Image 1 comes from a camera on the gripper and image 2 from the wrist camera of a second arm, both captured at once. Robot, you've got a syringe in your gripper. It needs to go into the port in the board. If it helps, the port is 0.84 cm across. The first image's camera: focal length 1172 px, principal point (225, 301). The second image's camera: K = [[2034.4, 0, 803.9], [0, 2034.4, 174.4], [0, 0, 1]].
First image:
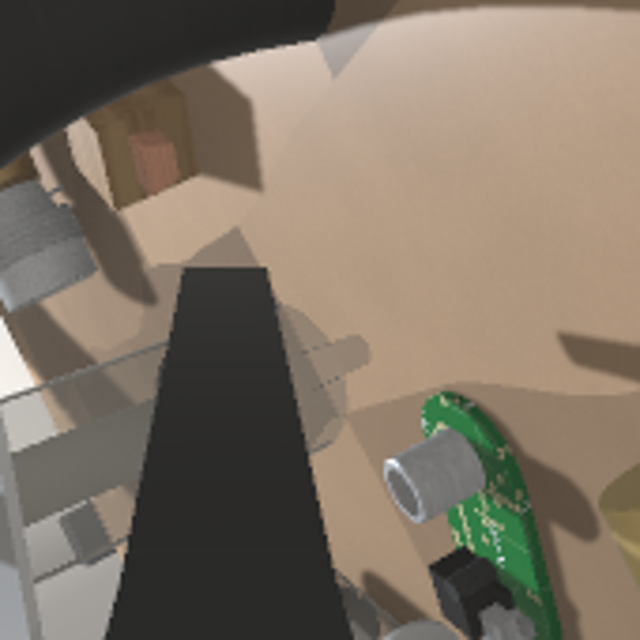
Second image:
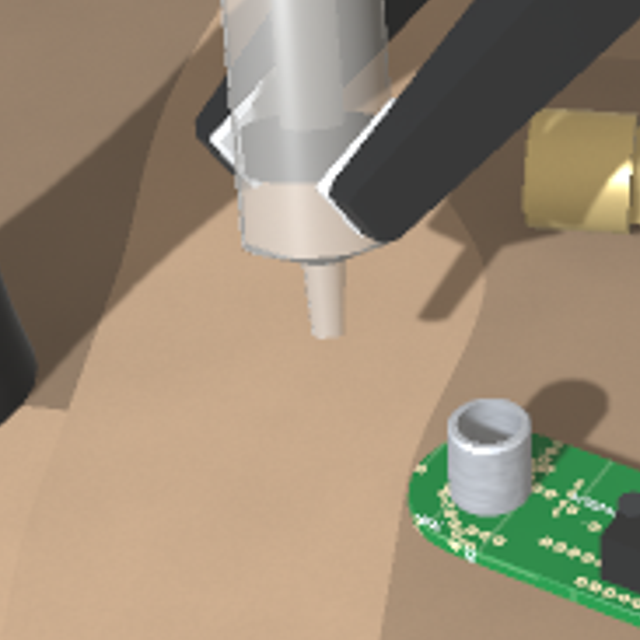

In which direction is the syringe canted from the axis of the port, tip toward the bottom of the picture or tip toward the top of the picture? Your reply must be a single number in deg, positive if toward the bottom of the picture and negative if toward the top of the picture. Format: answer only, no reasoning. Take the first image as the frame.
+2

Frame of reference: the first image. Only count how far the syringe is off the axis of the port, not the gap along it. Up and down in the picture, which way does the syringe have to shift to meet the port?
Down

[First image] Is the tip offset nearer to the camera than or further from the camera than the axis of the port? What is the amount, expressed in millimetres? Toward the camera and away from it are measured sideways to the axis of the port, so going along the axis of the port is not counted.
17.7 mm nearer

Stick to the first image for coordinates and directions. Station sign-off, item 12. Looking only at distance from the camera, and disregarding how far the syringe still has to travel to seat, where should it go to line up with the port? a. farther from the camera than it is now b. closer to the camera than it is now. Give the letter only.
a

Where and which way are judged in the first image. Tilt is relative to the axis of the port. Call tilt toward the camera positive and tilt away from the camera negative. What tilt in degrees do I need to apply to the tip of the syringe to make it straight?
+22°

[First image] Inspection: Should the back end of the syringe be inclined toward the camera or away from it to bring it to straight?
The back end should be inclined 22° away from the camera.
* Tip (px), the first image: (359, 350)
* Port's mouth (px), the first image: (403, 492)
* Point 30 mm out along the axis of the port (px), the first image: (235, 587)
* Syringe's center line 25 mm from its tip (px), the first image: (226, 404)
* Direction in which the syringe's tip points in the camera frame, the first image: [0.75, -0.26, 0.60]
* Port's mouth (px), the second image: (489, 422)
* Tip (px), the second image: (328, 333)
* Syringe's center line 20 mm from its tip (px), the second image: (317, 191)
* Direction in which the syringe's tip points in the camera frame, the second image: [0.02, 0.98, 0.22]
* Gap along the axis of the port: 1.8 mm
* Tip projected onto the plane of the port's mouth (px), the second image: (329, 343)
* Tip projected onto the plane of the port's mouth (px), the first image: (369, 344)

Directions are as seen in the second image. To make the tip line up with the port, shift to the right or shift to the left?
Right

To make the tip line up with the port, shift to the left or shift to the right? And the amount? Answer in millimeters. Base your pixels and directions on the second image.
20.6 mm right

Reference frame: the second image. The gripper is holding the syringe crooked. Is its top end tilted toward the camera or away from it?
away

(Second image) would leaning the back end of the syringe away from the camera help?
no
